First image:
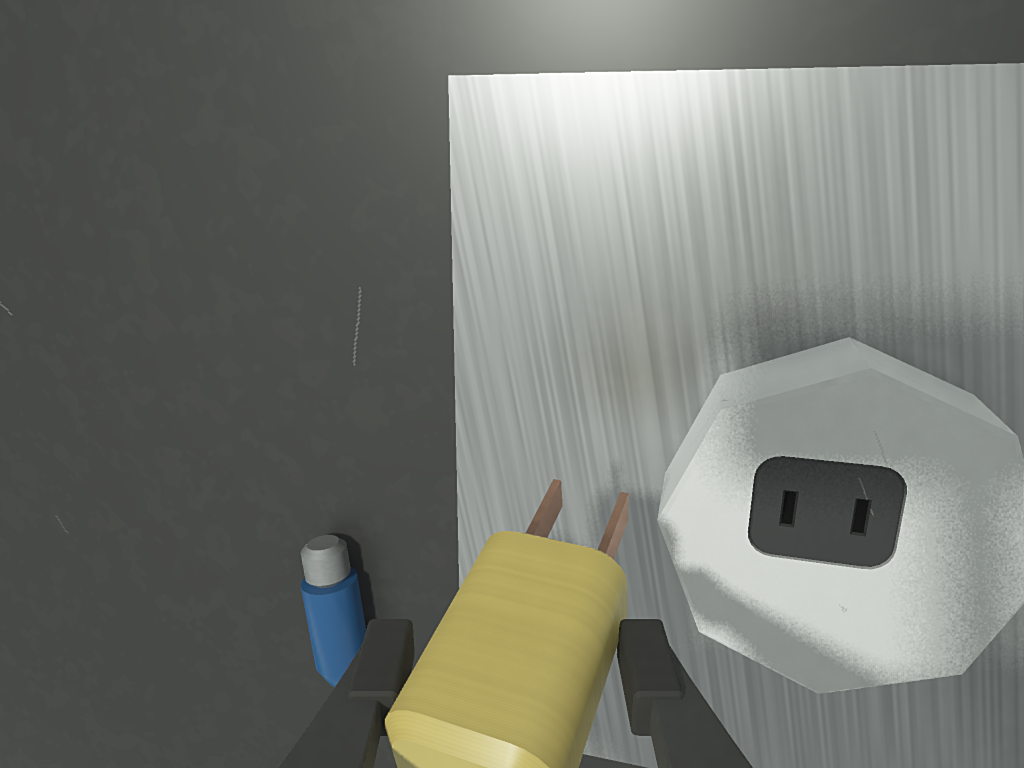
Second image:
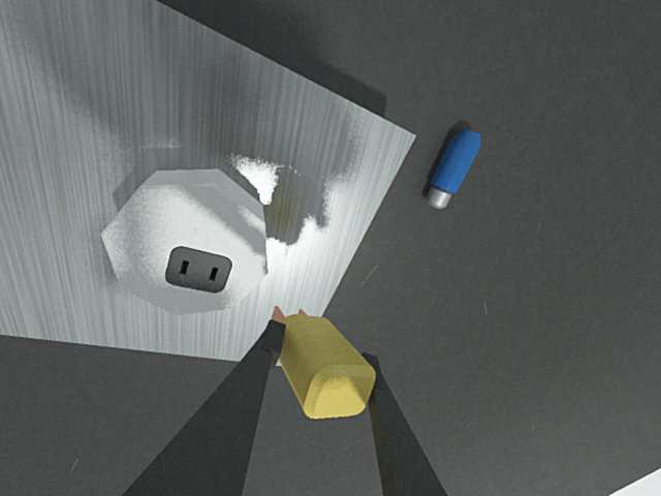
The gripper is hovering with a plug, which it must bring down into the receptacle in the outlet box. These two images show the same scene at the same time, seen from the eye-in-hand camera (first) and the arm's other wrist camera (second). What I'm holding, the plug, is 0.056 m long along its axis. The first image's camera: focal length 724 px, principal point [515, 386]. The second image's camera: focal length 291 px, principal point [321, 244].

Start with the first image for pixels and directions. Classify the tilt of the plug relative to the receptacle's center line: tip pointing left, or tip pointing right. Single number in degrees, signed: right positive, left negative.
8
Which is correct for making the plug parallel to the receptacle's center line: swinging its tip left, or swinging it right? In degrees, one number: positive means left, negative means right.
8
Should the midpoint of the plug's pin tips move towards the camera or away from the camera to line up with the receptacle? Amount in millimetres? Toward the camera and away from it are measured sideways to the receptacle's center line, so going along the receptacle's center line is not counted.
away, 6.4 mm
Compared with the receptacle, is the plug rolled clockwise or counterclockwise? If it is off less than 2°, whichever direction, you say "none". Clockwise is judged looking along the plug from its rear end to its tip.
none
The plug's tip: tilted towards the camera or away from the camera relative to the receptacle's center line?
towards
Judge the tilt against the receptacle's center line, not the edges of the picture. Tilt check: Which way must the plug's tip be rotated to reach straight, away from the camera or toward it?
The tip must be rotated 15° away from the camera.
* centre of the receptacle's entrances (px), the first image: [824, 513]
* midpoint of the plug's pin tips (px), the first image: [591, 497]
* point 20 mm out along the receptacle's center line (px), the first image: [840, 569]
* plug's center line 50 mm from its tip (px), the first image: [483, 742]
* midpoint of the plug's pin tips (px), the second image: [286, 313]
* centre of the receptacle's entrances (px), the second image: [199, 270]
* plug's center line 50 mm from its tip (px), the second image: [335, 383]
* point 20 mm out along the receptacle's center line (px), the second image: [192, 298]
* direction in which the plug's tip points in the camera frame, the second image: [-0.42, -0.25, 0.87]
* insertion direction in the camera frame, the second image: [-0.22, -0.46, 0.86]
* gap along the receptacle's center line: 13.2 mm
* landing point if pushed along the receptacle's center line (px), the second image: [283, 295]
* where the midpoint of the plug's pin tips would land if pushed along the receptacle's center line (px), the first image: [601, 469]
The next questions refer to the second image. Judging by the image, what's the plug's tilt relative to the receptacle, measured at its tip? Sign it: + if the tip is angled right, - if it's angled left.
-11°
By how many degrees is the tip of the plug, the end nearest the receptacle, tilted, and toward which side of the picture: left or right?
11° to the left
